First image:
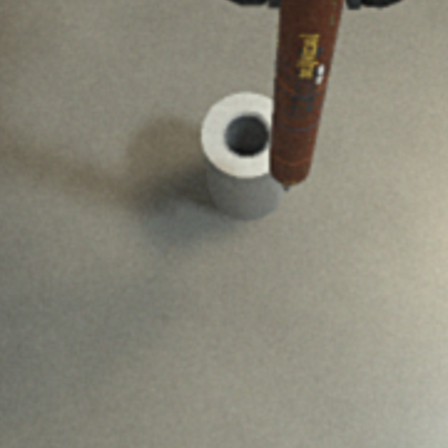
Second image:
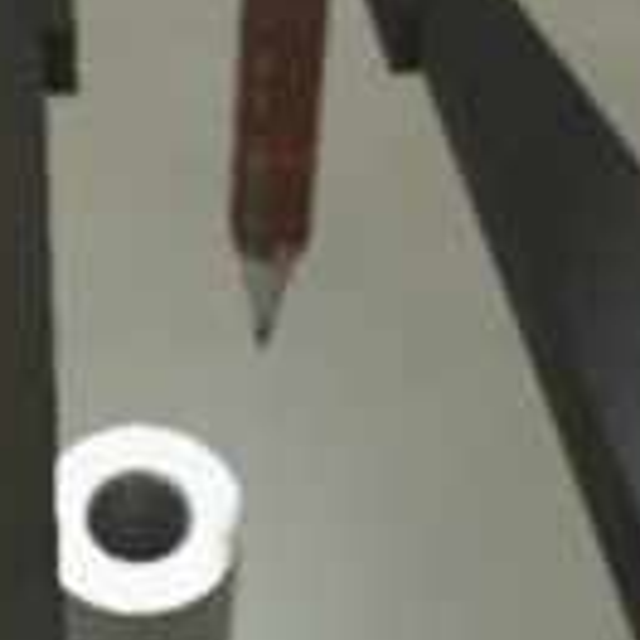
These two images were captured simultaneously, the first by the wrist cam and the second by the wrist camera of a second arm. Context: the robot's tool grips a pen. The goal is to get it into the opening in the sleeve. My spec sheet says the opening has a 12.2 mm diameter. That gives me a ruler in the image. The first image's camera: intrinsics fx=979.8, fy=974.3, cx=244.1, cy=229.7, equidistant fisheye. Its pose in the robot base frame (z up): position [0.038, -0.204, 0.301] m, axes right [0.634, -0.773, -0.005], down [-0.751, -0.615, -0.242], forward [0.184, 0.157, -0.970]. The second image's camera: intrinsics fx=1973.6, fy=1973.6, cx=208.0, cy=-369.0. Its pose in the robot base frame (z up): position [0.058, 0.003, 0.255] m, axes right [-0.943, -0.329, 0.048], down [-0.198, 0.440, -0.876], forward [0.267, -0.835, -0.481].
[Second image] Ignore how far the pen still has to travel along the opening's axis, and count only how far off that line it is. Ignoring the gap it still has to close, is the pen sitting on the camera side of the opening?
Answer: No

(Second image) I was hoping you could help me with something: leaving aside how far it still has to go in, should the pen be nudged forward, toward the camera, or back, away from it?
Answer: forward

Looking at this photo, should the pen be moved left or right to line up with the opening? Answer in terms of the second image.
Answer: It should be moved left.
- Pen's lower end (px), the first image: x=286, y=189
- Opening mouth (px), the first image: x=246, y=134
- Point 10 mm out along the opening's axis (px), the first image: x=246, y=121
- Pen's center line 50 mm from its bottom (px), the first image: x=295, y=119
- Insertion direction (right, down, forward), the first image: [0.01, 0.24, 0.97]
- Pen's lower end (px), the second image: x=261, y=345
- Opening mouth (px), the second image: x=139, y=515
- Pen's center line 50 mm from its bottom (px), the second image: x=282, y=34
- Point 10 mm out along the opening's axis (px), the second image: x=141, y=459
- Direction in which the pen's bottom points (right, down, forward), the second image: [-0.03, 0.88, 0.48]
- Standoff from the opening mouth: 11.4 mm
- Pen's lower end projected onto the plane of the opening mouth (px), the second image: x=256, y=408
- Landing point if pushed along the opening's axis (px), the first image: x=284, y=201
